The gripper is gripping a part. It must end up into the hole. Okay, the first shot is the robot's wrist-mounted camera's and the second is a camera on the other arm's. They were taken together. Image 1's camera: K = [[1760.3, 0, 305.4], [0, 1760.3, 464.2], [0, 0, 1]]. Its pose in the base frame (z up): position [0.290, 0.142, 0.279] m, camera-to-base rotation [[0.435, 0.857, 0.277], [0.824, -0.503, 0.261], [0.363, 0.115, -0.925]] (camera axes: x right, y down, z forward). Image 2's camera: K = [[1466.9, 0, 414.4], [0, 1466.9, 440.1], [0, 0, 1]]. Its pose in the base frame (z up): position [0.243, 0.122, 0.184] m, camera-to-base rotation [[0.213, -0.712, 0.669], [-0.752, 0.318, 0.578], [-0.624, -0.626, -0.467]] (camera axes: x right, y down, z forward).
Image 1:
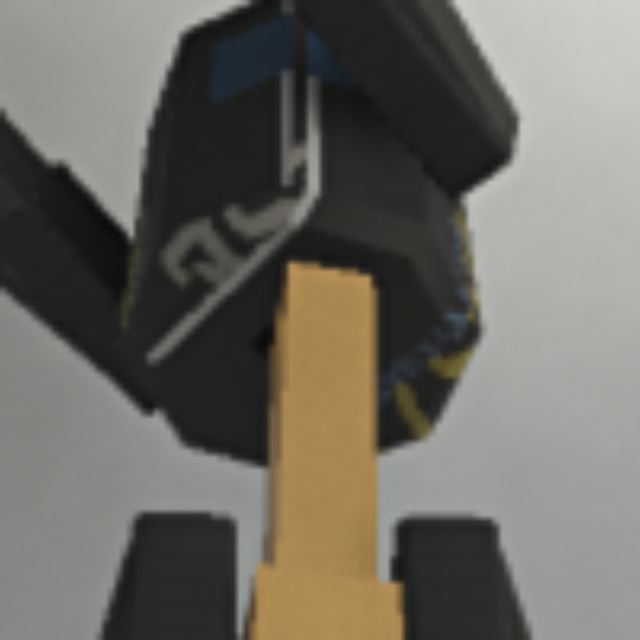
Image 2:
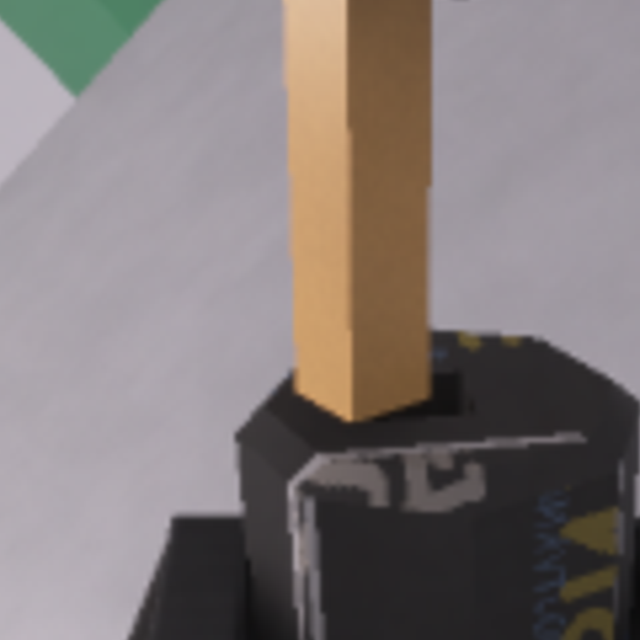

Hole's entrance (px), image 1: (313, 342)
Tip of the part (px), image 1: (322, 303)
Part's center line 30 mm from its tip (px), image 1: (318, 540)
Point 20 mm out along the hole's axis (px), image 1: (314, 486)
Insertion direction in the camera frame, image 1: [0.00, -0.64, 0.77]
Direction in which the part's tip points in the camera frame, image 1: [0.02, -0.66, 0.75]
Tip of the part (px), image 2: (361, 395)
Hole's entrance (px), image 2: (417, 395)
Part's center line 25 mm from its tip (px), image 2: (358, 72)
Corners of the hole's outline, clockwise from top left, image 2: (361, 378), (461, 371), (477, 413), (370, 421)
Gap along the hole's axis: 1.8 mm
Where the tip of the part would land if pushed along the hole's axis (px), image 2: (362, 416)
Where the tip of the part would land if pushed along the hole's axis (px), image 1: (322, 291)

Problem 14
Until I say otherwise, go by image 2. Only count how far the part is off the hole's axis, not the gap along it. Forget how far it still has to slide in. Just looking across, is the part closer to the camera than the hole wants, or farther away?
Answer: closer

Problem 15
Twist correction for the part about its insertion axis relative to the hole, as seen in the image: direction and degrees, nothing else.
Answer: clockwise 32°

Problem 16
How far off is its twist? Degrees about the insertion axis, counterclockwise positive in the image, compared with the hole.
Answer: +32

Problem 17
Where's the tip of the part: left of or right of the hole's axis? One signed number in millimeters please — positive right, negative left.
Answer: -4.4

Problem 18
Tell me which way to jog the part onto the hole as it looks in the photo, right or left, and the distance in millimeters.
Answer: Right, 4.4 millimeters
